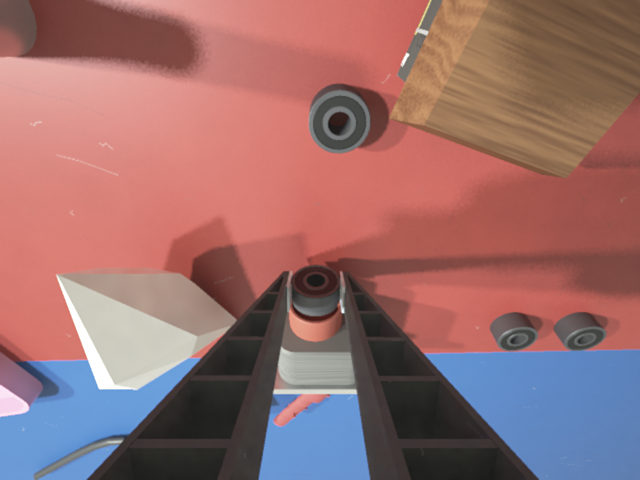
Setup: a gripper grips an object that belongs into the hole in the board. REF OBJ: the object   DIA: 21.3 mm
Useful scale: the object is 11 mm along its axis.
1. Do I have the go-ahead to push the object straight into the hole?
Yes. It's lined up and straight, so slide it straight in.
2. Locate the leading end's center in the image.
[315, 297]
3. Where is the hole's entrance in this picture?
[315, 302]
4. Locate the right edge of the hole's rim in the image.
[339, 302]
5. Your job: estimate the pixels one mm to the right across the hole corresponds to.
2.2
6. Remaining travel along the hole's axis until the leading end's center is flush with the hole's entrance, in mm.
3.4 mm
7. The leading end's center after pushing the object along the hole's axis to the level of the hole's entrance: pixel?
[315, 303]
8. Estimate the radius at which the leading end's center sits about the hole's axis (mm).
0.1
